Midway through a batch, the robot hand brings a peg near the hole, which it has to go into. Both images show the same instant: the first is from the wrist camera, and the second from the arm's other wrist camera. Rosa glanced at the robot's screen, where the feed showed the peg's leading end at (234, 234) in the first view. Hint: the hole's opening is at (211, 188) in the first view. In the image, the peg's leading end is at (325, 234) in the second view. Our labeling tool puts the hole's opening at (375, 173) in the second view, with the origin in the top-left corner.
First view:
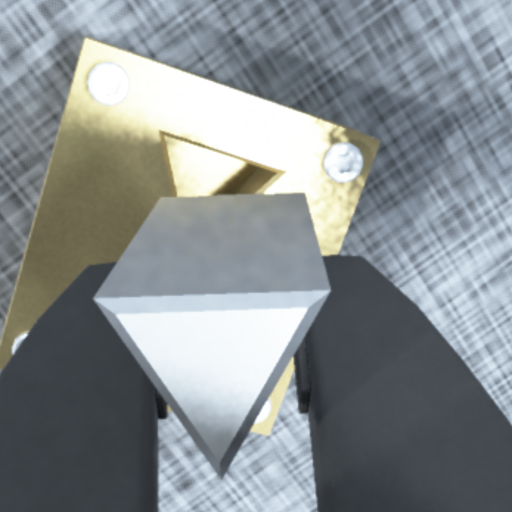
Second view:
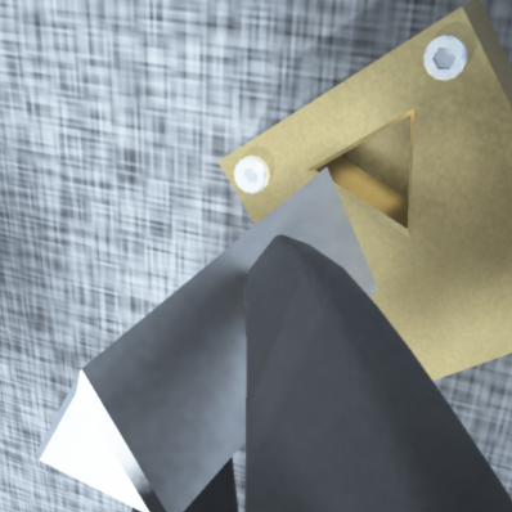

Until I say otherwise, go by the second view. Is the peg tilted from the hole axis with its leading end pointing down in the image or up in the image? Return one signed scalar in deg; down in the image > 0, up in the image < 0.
-7
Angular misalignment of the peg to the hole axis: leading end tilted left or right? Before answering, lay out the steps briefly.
Leading end at (325, 234)
50 mm back along its center line: (125, 422)
If it were straight, that would be at (174, 392)
The difference has a component of 58.4 px left
At about 8.14 px/mm, that's 58.4 / 8.14 = 7.2 mm
Its back end leans asin(7.2 / 50) = 8° that way, so its leading end points right
Answer: Right
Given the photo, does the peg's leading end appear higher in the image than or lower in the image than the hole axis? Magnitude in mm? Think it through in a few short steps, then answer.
Leading end at (325, 234), hole at (375, 173)
Gap along the axis ≈ 29.4 mm
Pushed straight in, it lands at (377, 180)
Its miss has a component of 6.4 px down in the image
Scale that way ≈ 5.41 px/mm
Offset = 6.4 / 5.41 = 1.2 mm
Answer: 1.2 mm lower
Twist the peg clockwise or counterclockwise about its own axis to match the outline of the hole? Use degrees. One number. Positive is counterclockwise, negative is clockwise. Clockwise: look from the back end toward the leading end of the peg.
-21
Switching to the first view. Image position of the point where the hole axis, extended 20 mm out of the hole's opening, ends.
(229, 213)
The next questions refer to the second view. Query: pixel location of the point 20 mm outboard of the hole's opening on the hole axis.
(341, 207)
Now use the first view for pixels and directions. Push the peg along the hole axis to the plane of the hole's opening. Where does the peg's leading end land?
(207, 194)
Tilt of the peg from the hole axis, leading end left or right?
Right
